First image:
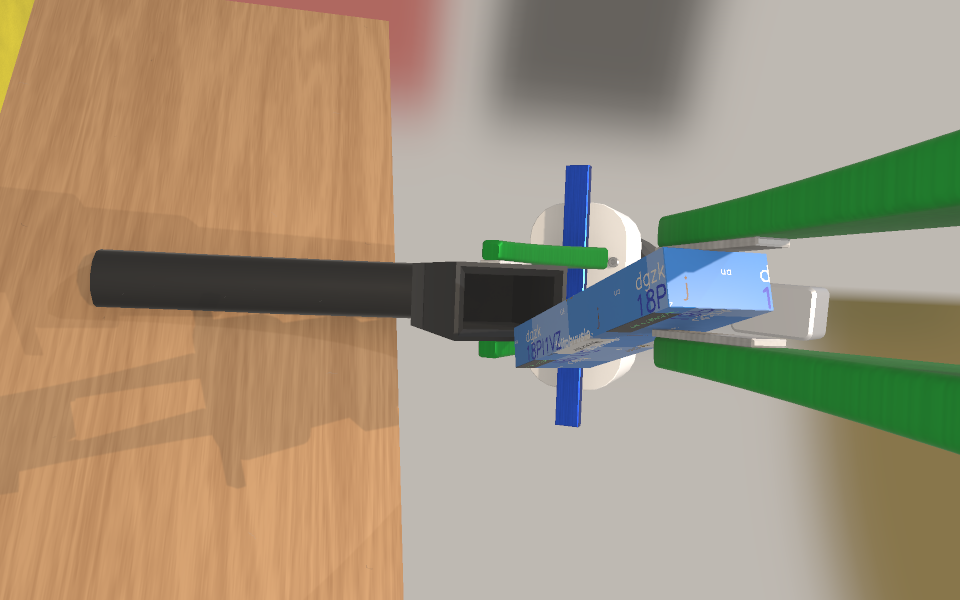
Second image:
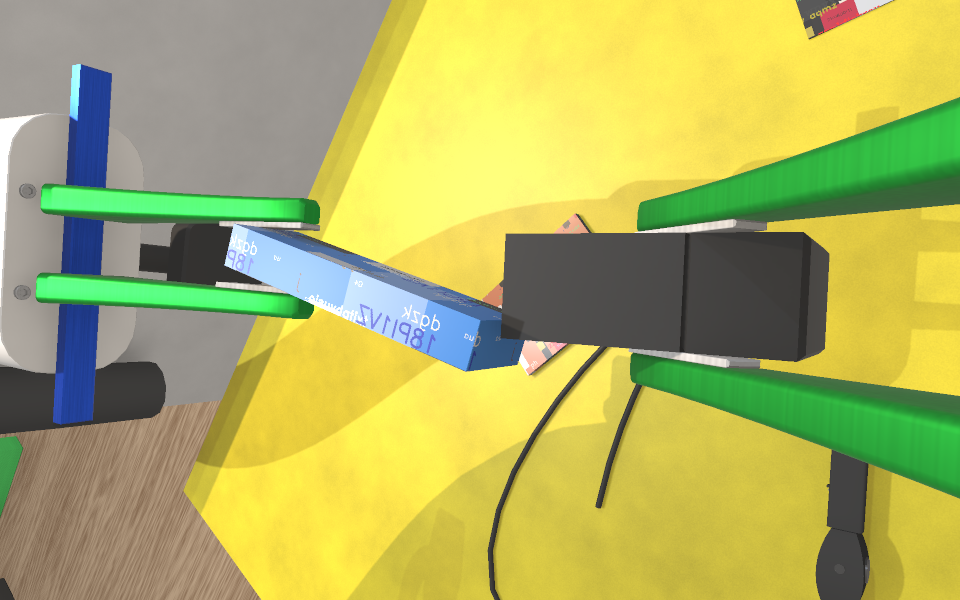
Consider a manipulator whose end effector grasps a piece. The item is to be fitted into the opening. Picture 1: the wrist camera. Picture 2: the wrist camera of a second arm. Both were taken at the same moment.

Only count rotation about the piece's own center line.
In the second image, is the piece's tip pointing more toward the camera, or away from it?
Toward
